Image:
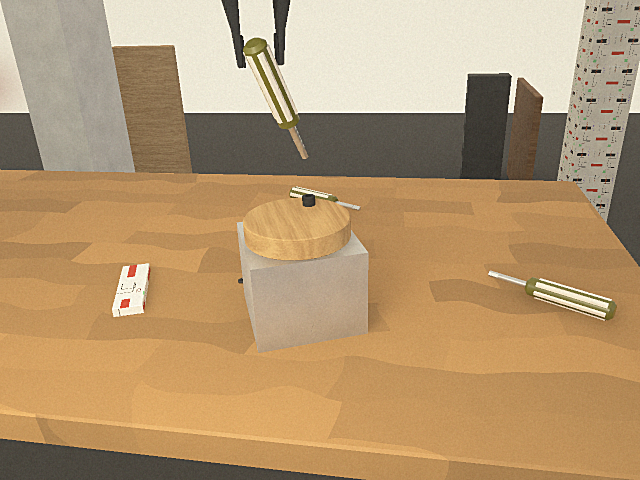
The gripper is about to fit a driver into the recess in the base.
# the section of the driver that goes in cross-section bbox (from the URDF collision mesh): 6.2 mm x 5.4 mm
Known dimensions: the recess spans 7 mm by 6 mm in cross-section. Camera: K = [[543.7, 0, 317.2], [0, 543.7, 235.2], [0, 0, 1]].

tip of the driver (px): x=305, y=157
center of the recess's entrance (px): x=308, y=195
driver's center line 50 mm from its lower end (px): x=285, y=113
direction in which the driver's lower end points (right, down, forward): [0.30, 0.59, 0.75]
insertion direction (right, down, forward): [0.04, 0.91, 0.42]
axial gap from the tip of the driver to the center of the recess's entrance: 37 mm
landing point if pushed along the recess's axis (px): x=307, y=197
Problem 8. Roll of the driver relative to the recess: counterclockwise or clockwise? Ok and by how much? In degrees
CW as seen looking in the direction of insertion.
Can't tell exactly from this view: probably between 41° clockwise and 24° counterclockwise. I'd look again from closer, or from another side.
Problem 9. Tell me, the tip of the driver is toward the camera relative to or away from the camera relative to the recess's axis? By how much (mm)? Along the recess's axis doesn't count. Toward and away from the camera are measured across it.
Can't tell exactly from this view: probably between 7 mm toward and 4 mm away. A closer look or another angle would help.
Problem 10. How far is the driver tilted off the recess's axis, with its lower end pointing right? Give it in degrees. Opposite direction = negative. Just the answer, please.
+16
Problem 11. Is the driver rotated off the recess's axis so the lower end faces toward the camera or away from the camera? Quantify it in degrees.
away, 26°
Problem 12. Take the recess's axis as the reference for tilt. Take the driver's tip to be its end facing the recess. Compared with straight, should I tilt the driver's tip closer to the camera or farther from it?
Closer to the camera.
